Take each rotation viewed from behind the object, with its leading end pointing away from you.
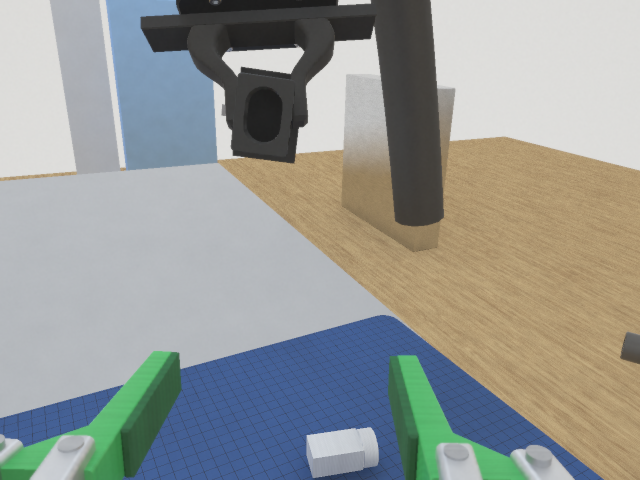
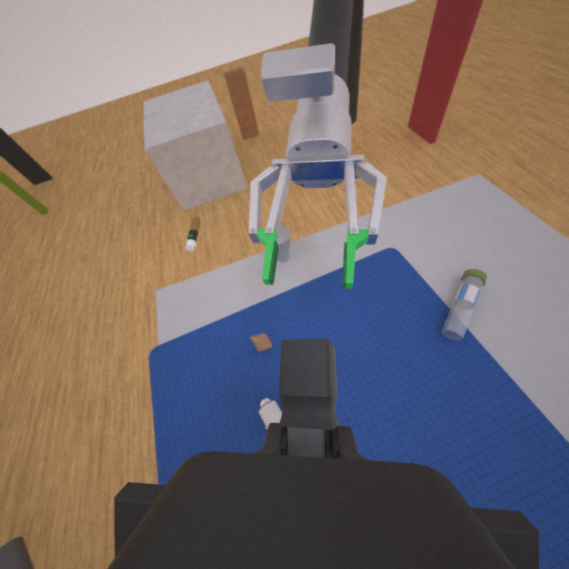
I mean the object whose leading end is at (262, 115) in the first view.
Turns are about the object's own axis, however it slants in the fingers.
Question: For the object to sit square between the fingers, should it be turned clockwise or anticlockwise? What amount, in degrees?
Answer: 11° clockwise
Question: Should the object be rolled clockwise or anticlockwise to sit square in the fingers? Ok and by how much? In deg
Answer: 11° clockwise
